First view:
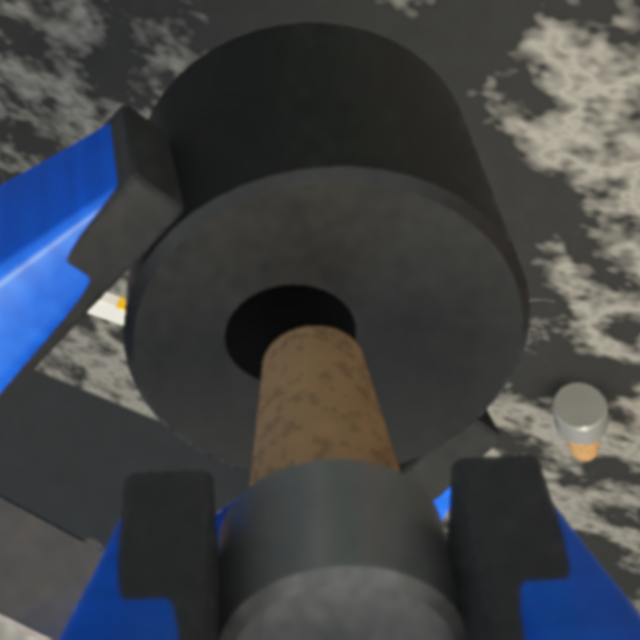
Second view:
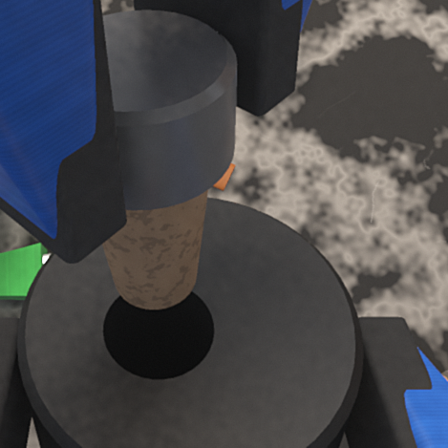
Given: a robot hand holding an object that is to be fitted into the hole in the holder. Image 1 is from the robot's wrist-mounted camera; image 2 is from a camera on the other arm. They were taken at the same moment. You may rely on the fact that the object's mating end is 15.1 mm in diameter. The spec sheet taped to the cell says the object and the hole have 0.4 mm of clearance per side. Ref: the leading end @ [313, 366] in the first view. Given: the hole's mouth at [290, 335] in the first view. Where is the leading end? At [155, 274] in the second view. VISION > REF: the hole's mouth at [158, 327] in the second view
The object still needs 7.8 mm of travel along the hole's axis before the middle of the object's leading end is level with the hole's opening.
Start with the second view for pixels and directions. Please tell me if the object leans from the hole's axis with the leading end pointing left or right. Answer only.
right
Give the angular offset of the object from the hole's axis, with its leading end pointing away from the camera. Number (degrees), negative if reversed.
-1
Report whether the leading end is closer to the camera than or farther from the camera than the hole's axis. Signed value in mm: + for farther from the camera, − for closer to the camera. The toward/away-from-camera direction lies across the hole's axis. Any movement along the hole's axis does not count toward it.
3
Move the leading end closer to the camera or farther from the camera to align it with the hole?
closer
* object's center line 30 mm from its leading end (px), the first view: [336, 598]
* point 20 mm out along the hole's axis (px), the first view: [304, 468]
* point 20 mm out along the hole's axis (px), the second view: [156, 234]
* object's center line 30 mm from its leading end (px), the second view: [140, 102]
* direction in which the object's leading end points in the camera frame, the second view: [0.06, 0.79, 0.62]
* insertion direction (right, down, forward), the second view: [0.02, 0.78, 0.63]
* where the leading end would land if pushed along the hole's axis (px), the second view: [155, 308]
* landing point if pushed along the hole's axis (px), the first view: [307, 318]
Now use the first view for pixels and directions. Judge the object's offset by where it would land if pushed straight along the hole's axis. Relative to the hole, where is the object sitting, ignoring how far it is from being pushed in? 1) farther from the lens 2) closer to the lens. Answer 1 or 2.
2
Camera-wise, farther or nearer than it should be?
Nearer
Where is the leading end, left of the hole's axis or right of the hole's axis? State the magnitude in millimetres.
right, 2 mm
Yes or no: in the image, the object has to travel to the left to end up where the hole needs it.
Yes
